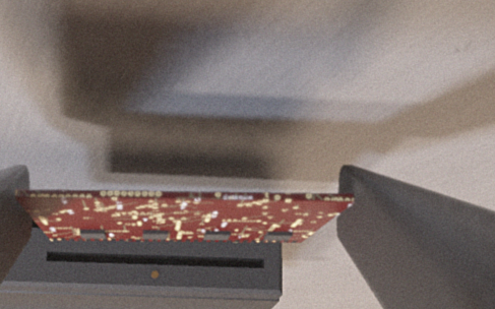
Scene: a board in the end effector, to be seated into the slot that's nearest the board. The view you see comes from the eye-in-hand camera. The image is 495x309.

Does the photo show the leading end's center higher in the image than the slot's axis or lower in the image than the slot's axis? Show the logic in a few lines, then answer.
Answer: Leading end at (177, 238), slot at (155, 259)
Gap along the axis ≈ 31.9 mm
Pushed straight in, it lands at (175, 263)
Its miss has a component of 3.2 px toward the bottom of the picture
Scale that way ≈ 3.45 px/mm
Offset = 3.2 / 3.45 = 0.9 mm
So: Lower
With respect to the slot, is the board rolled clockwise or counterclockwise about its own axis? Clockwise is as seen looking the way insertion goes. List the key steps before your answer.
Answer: Across its leading end, its midline runs from (55, 237) to (296, 239)
Matched to the slot, that would run from (55, 233) to (296, 243)
So it's rolled about 2° counterclockwise
So: Counterclockwise
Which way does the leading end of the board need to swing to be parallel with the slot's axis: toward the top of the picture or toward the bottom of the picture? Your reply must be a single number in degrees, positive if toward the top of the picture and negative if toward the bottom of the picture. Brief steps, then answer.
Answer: Leading end at (177, 238)
30 mm back along its center line: (182, 215)
If it were straight, that would be at (178, 206)
The difference has a component of 9.2 px toward the bottom of the picture
At about 4.71 px/mm, that's 9.2 / 4.71 = 2.0 mm
Its back end leans asin(2.0 / 30) = 4° that way, so its leading end points toward the top of the picture
So: -4
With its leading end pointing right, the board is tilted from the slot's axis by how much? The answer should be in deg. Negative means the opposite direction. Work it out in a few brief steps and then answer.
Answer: Leading end at (177, 238)
30 mm back along its center line: (182, 215)
If it were straight, that would be at (178, 206)
The difference has a component of 3.5 px right
At about 4.87 px/mm, that's 3.5 / 4.87 = 0.7 mm
Its back end leans asin(0.7 / 30) = 1° that way, so its leading end points left
So: -1
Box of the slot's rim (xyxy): [46, 251, 264, 268]
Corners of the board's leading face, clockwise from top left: (55, 234), (296, 236), (296, 242), (55, 240)
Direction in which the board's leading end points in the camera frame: [-0.04, 0.24, 0.97]
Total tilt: 4°
